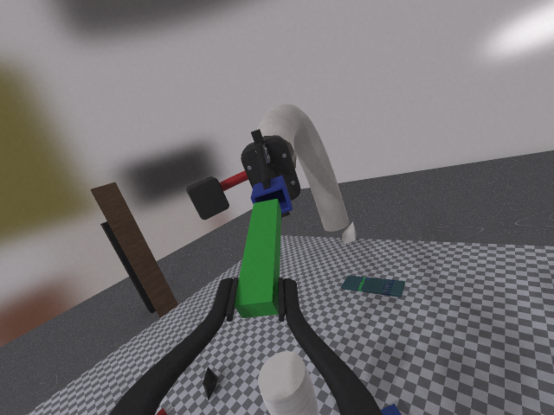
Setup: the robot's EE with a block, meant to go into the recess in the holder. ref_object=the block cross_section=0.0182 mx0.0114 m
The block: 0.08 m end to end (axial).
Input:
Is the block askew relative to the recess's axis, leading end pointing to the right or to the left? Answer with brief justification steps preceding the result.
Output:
Leading end at (267, 207)
50 mm back along its center line: (261, 259)
If it were straight, that would be at (266, 242)
The difference has a component of 4.5 px to the left
At about 1.82 px/mm, that's 4.5 / 1.82 = 2.5 mm
Its back end leans asin(2.5 / 50) = 3° that way, so its leading end points to the right
Answer: right
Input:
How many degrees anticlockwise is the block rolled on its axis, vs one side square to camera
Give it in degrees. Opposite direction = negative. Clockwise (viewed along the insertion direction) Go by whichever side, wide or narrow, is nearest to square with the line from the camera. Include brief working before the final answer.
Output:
Across its leading end, its midline runs from (256, 209) to (279, 204)
Square to the camera, that would run from (255, 205) to (279, 208)
So it's rolled about 21° anticlockwise
Answer: +21
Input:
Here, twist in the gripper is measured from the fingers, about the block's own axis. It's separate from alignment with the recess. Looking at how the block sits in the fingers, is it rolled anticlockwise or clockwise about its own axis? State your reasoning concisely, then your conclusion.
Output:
Across its leading end, its midline runs from (256, 209) to (279, 204)
Square in the fingers, that would run from (255, 206) to (280, 207)
So it's rolled about 16° anticlockwise
Answer: anticlockwise
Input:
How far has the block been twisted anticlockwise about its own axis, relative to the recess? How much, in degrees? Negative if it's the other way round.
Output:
-4
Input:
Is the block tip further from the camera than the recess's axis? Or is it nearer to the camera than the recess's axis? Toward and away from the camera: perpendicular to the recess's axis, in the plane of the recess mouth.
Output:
nearer
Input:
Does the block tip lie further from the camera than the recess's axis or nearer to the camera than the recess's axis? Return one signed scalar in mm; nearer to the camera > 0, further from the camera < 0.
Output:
+3.9
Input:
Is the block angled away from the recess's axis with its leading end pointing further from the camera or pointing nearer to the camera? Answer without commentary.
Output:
nearer
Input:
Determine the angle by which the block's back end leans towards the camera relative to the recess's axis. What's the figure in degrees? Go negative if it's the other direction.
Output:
-14
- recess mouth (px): (271, 203)
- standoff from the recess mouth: 17.2 mm
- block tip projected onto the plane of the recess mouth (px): (268, 198)
